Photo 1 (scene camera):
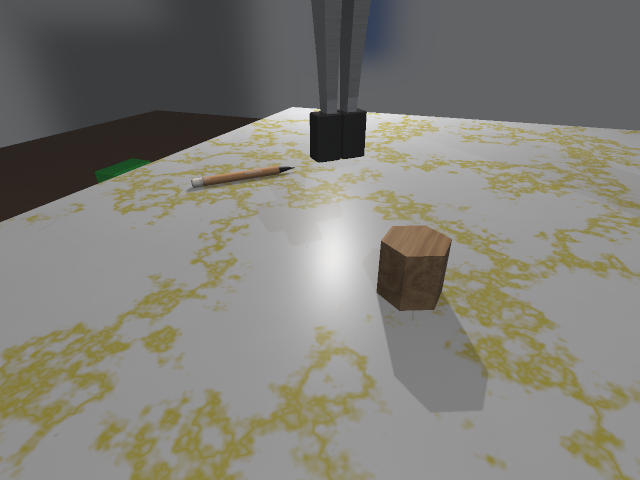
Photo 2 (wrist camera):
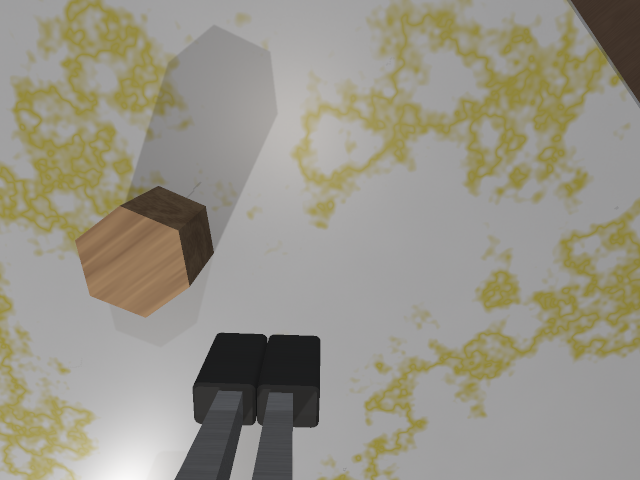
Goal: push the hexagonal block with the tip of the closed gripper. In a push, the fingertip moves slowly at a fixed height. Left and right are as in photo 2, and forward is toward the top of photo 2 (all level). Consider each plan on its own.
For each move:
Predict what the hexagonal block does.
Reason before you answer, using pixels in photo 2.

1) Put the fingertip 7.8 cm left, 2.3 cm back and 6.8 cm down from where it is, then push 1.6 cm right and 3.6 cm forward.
Center of mass: [152, 247]
Path: [83, 308] to [113, 216]
Looking along the push, its line passes 1.6 cm left of the center of mass.
Pushing on the left turns it clockwise.
Answer: It slides, and turns clockwise by about 50° (seen from above).

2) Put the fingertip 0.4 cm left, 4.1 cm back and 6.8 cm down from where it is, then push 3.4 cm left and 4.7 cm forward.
Center of mass: [152, 247]
Path: [282, 352] to [185, 236]
Looking along the push, its line passes 1.4 cm right of the center of mass.
Pushing on the right turns it counterclockwise.
Answer: It slides, and turns counterclockwise by about 35° (seen from above).

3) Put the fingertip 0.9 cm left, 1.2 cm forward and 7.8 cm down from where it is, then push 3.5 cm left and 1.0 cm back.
Center of mass: [152, 247]
Path: [266, 211] to [176, 237]
Looking along the push, its line passes 0.1 cm left of the center of mass.
That leaves almost no lever to turn it.
Answer: It slides along with almost no turn.
